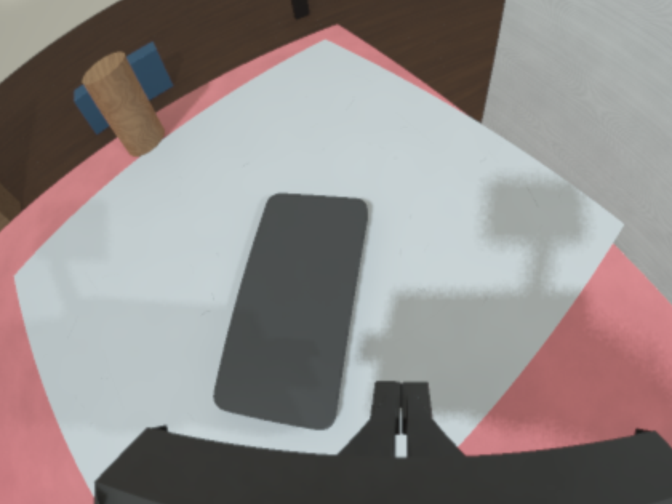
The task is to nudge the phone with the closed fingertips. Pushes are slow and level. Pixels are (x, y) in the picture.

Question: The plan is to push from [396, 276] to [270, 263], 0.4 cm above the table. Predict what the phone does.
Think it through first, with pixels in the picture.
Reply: In the picture, it goes mostly left.
The center of mass is at [294, 298].
The push's line passes above the center of mass.
Pushing left, above the center of mass, turns it counterclockwise.
Answer: It slides, and turns counterclockwise by about 40° (seen from above).
